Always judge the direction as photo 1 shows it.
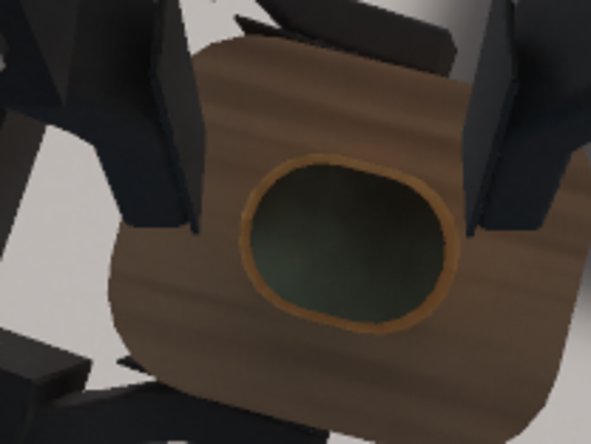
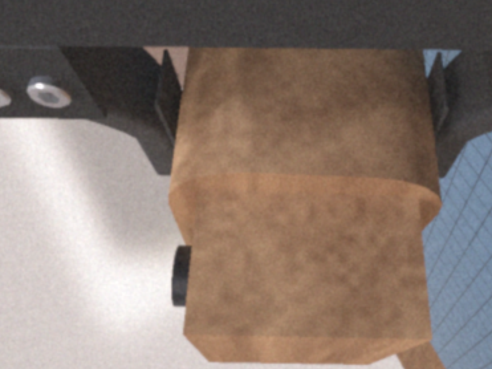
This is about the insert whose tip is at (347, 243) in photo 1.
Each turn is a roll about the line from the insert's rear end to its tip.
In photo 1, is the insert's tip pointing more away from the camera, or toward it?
Toward
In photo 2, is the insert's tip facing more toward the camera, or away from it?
Away
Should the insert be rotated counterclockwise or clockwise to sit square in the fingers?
Clockwise
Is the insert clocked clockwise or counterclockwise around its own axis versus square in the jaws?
Counterclockwise
